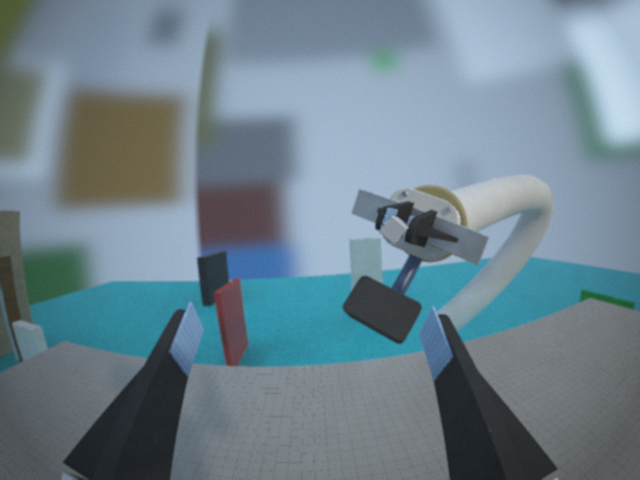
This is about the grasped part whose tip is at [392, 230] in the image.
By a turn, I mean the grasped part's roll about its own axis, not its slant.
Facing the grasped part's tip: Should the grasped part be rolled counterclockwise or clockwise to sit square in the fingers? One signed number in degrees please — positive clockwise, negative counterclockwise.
-18
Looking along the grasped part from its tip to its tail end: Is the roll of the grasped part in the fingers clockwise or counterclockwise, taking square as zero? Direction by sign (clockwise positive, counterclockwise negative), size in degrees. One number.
18
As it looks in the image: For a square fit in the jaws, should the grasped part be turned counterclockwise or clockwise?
Counterclockwise
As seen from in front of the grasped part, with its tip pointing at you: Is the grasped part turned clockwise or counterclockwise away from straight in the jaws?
Clockwise
